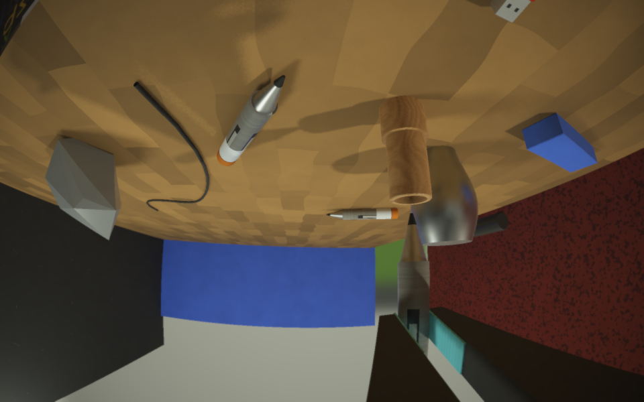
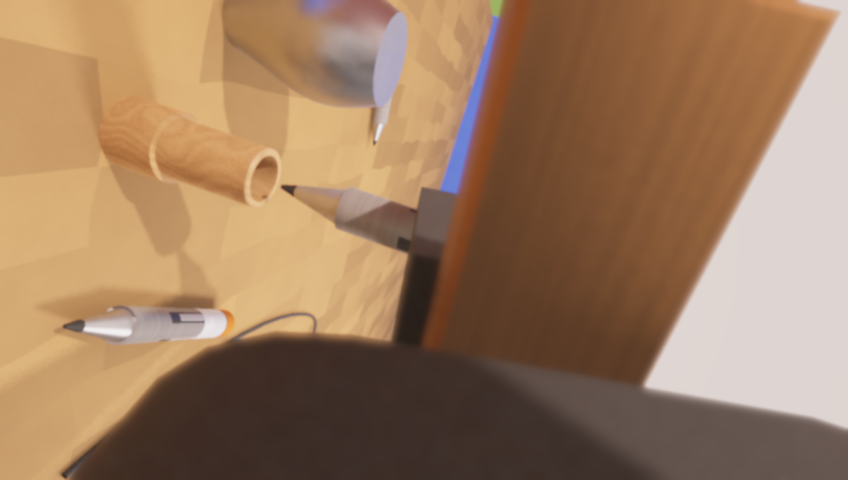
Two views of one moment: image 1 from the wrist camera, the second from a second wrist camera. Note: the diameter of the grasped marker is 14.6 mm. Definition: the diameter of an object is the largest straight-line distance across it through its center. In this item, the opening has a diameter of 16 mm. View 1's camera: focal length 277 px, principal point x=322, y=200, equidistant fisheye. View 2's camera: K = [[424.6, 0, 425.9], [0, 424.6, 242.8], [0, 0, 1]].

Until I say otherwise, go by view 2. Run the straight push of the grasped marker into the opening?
Yes. It's lined up and straight, so slide it straight in.
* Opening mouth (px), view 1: x=410, y=200
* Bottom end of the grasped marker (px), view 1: x=411, y=213
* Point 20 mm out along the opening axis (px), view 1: x=413, y=242
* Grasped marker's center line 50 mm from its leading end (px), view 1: x=413, y=320
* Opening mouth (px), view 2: x=264, y=178
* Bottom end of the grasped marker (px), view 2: x=281, y=186
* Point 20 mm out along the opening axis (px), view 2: x=319, y=198
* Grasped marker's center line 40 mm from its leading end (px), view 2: x=395, y=225
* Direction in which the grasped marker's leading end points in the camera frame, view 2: [-0.94, -0.33, 0.10]
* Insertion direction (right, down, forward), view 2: [-0.94, -0.33, 0.10]
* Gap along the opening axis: 6.5 mm
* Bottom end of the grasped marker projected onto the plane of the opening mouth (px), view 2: x=263, y=180
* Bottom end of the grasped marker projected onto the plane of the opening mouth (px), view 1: x=410, y=199
